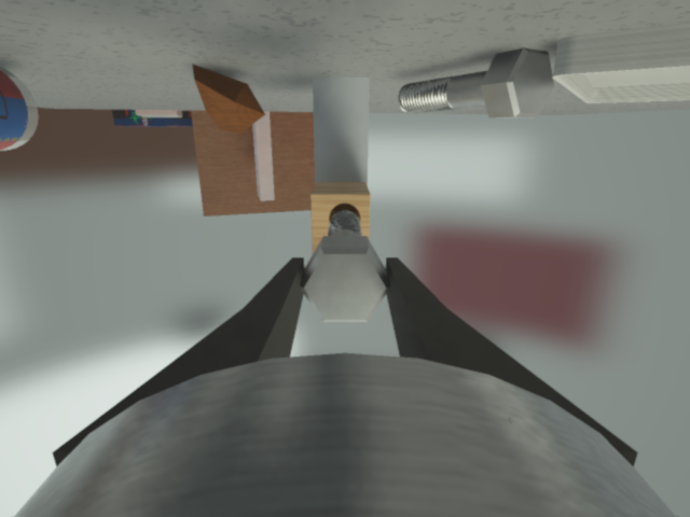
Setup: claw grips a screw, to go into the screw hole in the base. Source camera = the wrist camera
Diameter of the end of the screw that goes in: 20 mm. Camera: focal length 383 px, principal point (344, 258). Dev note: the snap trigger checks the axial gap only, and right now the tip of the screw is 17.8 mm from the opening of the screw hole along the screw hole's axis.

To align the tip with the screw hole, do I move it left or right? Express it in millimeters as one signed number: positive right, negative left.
-0.1
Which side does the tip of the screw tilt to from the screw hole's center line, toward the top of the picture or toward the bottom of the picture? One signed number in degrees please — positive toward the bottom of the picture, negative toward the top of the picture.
0
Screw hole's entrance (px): (344, 218)
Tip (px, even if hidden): (344, 225)
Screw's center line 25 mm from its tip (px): (344, 235)
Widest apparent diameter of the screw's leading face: 28 px
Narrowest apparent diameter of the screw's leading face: 28 px
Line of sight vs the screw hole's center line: 13 degrees
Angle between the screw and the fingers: 0 degrees
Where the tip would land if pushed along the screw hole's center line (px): (344, 219)
